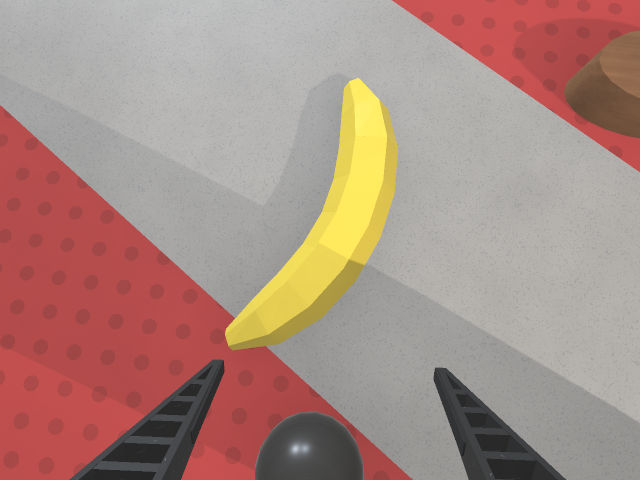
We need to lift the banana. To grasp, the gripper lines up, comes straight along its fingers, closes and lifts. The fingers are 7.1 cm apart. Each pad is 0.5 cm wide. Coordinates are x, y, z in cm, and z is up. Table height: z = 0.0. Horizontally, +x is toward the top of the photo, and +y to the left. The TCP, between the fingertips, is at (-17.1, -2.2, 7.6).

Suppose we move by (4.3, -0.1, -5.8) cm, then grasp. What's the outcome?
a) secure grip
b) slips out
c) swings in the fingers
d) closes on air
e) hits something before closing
b
